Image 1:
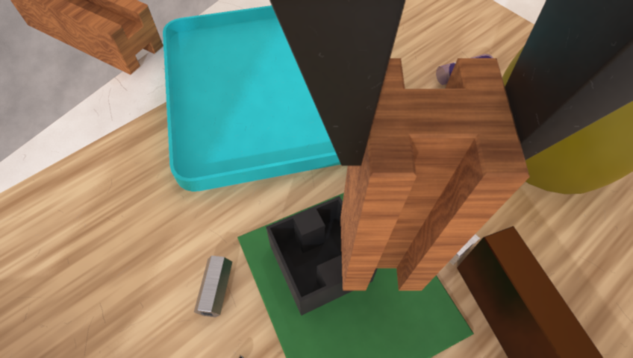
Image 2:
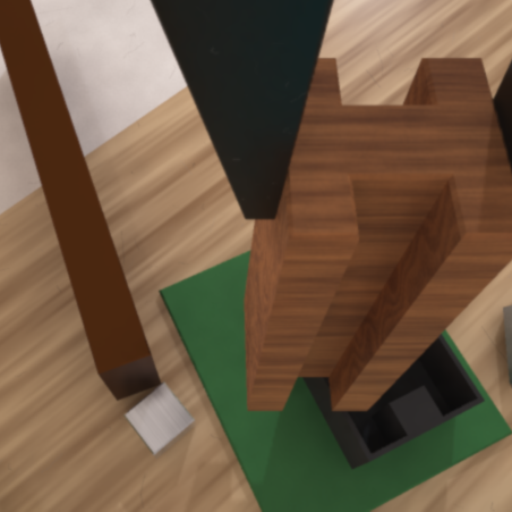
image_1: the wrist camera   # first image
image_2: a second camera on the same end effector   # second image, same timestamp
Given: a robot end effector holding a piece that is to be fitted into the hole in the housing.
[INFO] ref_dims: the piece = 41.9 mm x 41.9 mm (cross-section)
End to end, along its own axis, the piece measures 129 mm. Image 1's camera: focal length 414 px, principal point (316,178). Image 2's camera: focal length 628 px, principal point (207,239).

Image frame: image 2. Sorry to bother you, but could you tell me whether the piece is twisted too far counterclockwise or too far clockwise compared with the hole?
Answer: Clockwise
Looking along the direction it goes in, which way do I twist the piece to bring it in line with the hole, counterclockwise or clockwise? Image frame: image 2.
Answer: Twist it 25° counterclockwise.
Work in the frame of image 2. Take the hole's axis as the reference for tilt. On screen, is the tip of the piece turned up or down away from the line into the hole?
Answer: down
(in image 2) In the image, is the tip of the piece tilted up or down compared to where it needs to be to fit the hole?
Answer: down
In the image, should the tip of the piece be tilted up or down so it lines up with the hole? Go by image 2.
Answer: up
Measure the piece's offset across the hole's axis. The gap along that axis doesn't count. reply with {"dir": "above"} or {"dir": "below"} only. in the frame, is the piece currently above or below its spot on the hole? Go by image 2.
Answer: {"dir": "above"}
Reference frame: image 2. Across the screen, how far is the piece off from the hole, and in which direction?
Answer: 32.4 mm to the left
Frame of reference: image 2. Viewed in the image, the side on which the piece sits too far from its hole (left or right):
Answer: Left
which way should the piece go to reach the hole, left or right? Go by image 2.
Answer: right
